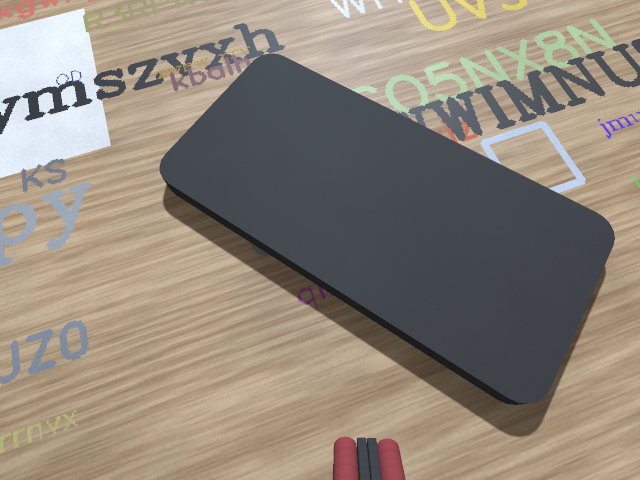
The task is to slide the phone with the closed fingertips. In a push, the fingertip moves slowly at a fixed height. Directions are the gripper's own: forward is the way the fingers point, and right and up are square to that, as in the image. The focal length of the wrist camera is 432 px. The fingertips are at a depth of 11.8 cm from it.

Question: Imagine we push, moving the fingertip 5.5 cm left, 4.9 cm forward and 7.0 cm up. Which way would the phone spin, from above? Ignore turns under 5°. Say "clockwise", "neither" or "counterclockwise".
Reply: clockwise
